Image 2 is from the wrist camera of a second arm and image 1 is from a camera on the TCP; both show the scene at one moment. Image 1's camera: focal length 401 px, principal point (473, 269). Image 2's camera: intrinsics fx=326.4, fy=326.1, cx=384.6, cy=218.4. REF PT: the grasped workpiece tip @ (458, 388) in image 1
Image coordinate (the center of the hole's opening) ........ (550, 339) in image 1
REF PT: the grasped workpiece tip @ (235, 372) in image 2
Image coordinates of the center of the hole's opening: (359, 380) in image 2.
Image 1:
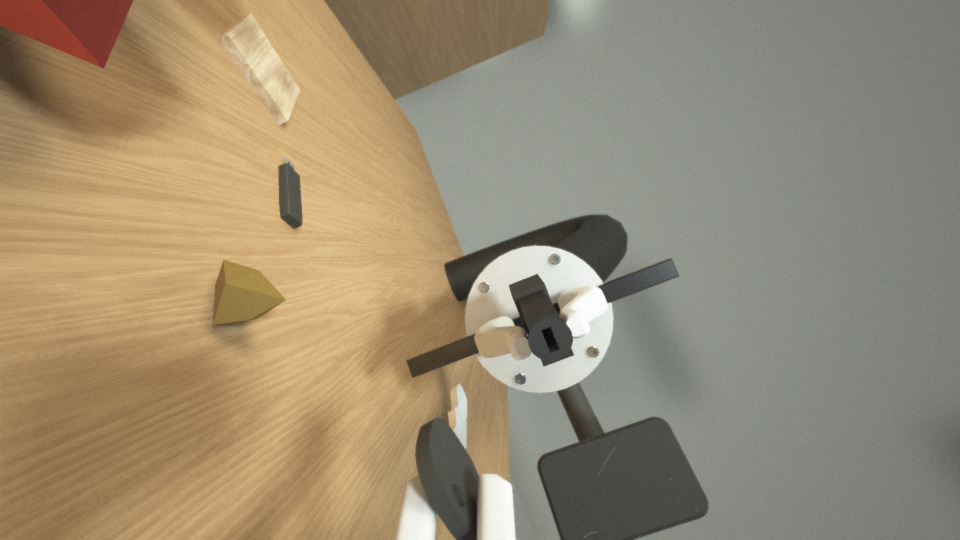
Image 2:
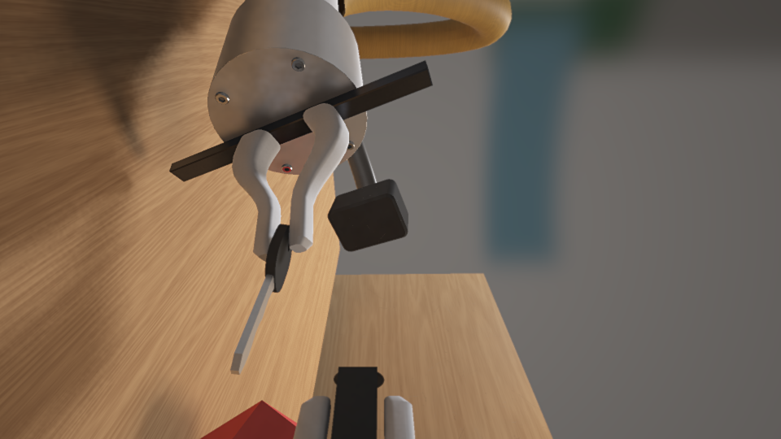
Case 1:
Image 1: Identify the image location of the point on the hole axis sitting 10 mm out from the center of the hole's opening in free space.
(557, 353)
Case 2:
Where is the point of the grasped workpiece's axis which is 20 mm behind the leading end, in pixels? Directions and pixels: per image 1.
(455, 426)
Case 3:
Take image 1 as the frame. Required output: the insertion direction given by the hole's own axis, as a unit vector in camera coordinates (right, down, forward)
[0.02, -0.17, 0.99]
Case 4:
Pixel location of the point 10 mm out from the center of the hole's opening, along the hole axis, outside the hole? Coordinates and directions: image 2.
(361, 342)
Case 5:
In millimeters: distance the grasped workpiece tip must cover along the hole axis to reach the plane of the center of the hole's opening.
0 mm
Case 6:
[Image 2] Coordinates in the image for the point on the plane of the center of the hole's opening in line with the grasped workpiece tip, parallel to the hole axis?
(234, 373)
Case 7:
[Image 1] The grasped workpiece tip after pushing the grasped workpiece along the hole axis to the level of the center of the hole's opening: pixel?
(458, 387)
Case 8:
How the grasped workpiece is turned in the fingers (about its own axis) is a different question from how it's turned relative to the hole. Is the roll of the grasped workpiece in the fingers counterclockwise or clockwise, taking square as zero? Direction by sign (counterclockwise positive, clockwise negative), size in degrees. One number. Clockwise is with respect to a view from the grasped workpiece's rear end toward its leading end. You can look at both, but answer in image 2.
30
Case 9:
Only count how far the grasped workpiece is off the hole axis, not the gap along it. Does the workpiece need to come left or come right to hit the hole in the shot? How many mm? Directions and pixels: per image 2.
Right, 29 mm
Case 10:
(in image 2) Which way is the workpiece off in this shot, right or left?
It's off to the left.
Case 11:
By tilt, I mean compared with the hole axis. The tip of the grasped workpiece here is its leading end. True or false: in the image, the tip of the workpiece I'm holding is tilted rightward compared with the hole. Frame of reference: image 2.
False
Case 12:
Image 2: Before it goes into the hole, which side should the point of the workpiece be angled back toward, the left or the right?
It should be angled back toward the right.
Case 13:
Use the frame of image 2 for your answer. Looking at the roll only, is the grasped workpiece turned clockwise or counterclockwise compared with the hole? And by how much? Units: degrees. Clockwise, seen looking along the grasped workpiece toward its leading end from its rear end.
9° counterclockwise
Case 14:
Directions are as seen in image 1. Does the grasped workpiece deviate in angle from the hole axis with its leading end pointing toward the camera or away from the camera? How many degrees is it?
1° away
